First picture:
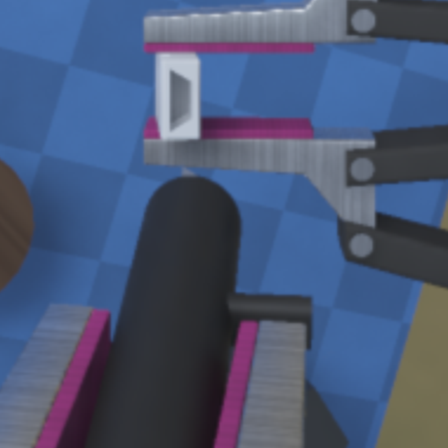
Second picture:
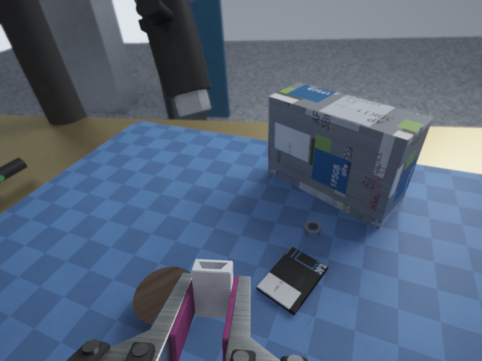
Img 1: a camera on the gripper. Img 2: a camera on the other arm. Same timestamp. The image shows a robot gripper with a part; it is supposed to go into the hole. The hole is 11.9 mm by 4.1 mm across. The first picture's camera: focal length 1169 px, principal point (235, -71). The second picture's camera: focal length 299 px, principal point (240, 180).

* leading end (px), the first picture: (196, 202)
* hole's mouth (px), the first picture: (180, 100)
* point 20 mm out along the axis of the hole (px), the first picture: (189, 121)
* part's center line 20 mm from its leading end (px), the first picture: (182, 283)
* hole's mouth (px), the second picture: (212, 265)
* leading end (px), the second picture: (193, 113)
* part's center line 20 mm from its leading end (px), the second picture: (176, 47)
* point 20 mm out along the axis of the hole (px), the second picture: (209, 221)
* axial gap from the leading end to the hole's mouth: 58.6 mm
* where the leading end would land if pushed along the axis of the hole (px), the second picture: (204, 261)
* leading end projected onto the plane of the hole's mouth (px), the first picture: (170, 118)
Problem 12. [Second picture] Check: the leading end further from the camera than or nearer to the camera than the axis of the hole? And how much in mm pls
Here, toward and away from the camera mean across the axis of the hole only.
further, 2.7 mm
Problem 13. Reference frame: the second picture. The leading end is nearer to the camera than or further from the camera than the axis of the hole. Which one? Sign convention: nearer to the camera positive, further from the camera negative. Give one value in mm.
-2.7
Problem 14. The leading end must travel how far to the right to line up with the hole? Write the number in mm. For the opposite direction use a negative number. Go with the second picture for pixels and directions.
2.8
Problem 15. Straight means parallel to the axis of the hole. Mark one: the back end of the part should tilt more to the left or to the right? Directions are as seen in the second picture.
right
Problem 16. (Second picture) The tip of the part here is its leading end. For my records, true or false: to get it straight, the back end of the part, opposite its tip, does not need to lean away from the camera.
True
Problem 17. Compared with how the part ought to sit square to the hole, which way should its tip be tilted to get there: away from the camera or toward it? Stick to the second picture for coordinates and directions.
Away from the camera
